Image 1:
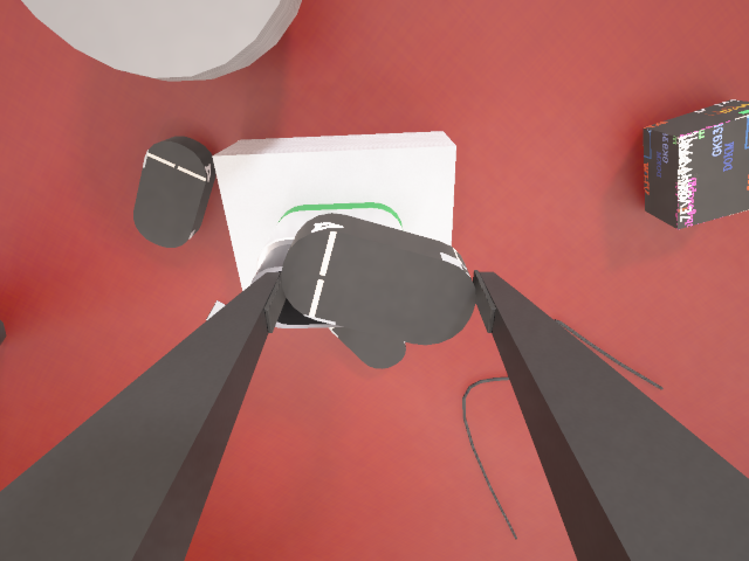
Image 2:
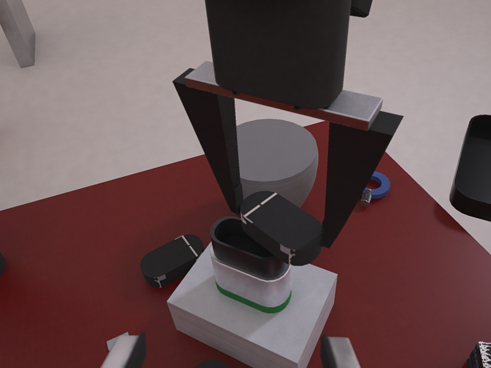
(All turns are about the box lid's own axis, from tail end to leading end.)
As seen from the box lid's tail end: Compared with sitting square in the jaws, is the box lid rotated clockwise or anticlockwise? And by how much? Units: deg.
Clockwise, 16.7 deg

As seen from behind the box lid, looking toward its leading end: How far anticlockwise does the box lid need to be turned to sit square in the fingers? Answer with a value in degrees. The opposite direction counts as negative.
16.7

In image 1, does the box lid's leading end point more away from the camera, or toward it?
Away
